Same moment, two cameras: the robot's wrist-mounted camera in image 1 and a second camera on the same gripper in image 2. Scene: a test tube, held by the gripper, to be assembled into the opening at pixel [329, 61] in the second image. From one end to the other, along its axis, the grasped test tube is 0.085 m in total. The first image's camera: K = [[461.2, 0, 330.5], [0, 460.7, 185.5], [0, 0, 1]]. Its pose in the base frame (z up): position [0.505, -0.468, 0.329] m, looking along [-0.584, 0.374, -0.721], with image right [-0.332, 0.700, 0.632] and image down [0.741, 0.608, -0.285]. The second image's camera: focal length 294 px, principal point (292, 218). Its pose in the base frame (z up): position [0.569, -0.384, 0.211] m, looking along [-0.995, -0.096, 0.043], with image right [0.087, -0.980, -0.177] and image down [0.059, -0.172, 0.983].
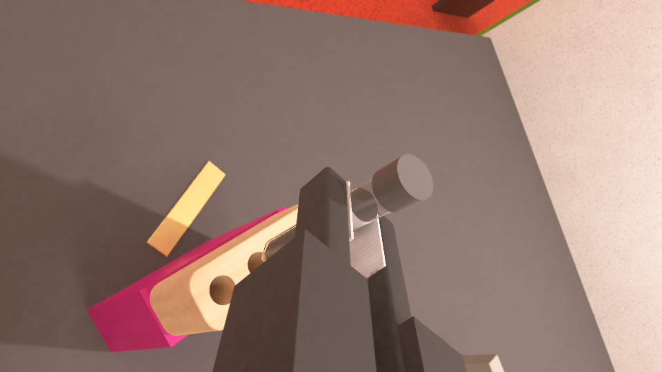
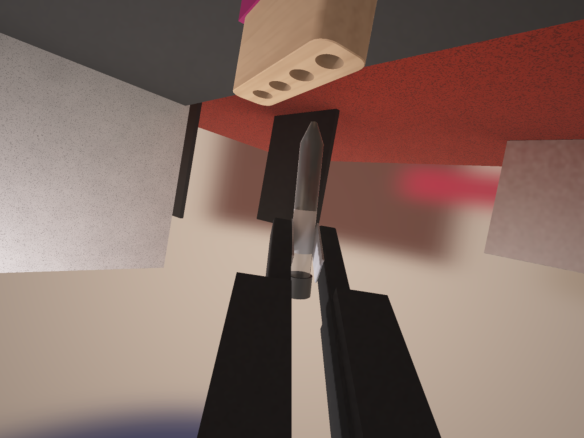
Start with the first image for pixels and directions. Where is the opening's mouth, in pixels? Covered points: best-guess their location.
(223, 290)
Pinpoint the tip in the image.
(264, 258)
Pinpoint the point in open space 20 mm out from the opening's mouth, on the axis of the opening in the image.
(246, 283)
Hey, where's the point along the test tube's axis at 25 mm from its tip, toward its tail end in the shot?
(297, 240)
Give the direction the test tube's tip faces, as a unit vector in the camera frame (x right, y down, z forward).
[-0.58, 0.37, 0.72]
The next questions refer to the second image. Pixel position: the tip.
(314, 122)
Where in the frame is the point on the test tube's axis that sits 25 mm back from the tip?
(308, 174)
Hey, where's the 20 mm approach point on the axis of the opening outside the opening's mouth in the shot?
(321, 107)
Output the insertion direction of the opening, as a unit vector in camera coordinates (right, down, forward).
[0.18, -0.98, -0.04]
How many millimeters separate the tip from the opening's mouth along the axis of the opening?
23.3 mm
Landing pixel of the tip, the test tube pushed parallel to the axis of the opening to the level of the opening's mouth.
(322, 73)
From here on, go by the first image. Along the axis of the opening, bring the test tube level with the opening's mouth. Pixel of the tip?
(236, 267)
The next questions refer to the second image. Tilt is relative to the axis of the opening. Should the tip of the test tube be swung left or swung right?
It should be swung right.
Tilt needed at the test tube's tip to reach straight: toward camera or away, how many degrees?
Away, 3°
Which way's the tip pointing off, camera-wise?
Toward the camera.
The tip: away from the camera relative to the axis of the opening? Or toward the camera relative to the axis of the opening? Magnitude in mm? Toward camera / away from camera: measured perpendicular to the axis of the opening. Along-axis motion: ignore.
Away, 11.6 mm
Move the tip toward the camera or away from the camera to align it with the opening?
Toward
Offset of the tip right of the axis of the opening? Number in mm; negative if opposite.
-2.0
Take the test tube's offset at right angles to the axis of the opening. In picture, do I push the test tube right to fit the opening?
Yes
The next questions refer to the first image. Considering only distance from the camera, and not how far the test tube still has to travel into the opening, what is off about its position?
It is too far from the camera
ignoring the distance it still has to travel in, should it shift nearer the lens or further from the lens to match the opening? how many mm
nearer the lens, 8.9 mm
